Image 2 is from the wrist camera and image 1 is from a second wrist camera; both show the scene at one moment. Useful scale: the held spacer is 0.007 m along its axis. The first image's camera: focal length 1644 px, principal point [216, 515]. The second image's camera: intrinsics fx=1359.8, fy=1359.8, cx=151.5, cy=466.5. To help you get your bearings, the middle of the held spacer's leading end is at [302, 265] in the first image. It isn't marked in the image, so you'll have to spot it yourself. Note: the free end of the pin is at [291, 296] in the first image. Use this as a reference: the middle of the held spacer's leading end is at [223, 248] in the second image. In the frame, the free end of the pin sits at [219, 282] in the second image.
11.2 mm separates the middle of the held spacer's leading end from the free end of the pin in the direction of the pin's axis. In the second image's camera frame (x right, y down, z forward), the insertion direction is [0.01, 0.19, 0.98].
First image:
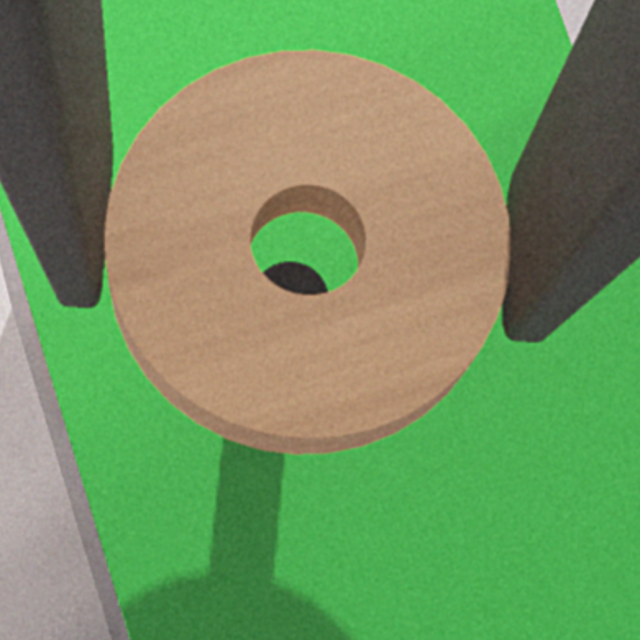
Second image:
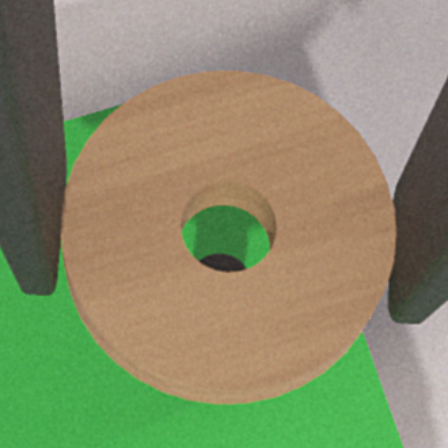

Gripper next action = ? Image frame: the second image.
It's lined up and straight, so slide it straight on.
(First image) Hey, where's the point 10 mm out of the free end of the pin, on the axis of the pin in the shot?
[301, 265]
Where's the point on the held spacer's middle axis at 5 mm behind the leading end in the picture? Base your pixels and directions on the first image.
[306, 247]
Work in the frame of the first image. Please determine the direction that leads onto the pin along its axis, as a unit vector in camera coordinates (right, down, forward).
[-0.05, 0.17, 0.98]
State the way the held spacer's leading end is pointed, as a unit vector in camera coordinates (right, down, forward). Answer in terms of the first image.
[-0.02, 0.18, 0.98]
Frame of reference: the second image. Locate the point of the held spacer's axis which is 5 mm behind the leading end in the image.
[227, 233]
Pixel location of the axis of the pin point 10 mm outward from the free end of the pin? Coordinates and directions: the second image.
[223, 254]
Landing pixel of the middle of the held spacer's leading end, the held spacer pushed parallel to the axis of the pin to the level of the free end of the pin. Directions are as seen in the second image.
[220, 279]
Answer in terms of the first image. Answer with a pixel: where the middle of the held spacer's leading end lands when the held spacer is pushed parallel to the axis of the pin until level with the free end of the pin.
[290, 299]
